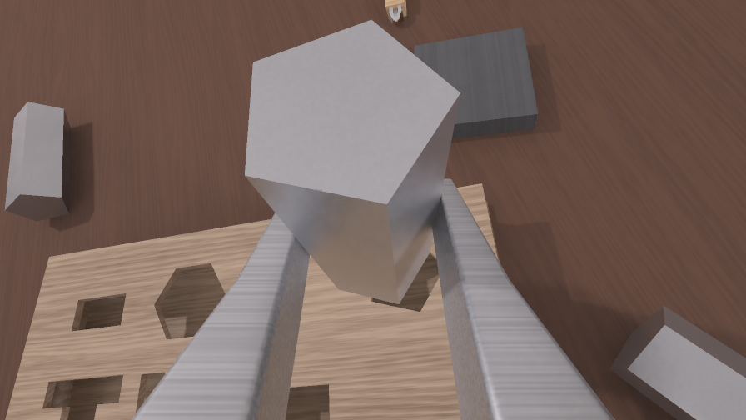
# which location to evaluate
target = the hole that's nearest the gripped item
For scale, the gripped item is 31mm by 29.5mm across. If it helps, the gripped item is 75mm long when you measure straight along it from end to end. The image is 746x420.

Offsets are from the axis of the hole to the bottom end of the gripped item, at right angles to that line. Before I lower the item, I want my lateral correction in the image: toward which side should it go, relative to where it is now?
The right.
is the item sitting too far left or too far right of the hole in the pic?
too far left
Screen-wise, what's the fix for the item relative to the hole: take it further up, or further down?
Take it further up on the screen.
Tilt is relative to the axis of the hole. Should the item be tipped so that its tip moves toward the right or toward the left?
Its tip should move toward the right.
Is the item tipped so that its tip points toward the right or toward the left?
Its tip points toward the left.
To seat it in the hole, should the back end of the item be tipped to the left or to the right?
left
